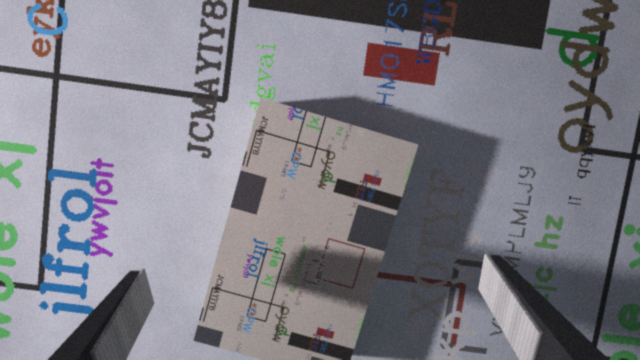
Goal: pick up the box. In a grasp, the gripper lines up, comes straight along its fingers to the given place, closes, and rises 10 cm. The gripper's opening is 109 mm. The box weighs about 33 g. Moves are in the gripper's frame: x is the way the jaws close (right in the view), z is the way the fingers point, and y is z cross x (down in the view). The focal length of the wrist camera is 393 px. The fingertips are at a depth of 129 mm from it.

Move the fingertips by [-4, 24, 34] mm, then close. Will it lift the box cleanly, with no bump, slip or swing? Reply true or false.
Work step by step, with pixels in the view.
Open fingertips: [180, 277] and [432, 266]
Their height above the table: 7 mm
Way in: clear.
The fingers overlap it by 18 mm from their tips.
Width at the pads: 69 mm
Once gripped, the pads press on it about 15° from head-on.
Weight: about 33 g
Center of mass: [304, 238]
The pads can hold that.
Answer: true
